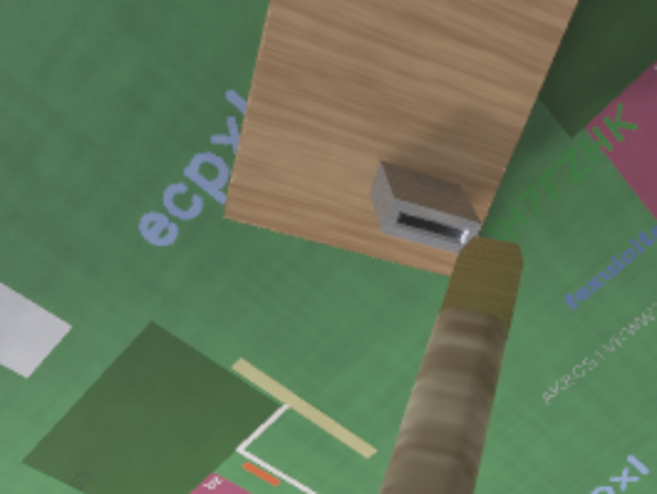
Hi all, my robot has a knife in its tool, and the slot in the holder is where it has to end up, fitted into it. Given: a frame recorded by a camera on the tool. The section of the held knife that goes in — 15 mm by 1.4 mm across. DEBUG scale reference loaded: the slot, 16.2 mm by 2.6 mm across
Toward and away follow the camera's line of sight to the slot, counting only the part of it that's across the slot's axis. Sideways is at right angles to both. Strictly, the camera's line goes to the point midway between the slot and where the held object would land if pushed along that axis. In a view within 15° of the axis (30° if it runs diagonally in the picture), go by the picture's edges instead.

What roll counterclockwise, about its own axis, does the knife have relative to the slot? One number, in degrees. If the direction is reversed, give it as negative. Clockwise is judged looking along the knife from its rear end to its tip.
+17

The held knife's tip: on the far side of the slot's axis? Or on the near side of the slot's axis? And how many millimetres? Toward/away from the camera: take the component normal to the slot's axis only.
Far side, 7.1 mm

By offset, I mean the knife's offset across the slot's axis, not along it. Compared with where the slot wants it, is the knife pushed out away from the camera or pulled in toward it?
Pushed out

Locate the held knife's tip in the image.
(496, 241)

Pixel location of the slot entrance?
(432, 228)

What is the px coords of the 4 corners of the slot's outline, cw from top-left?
(402, 214), (464, 232), (460, 241), (398, 224)

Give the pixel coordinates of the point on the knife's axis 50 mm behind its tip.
(458, 380)

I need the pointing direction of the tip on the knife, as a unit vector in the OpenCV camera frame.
[0.21, -0.69, 0.69]

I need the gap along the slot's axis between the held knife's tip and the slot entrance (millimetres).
7.0 mm

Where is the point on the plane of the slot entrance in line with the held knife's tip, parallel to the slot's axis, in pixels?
(488, 228)
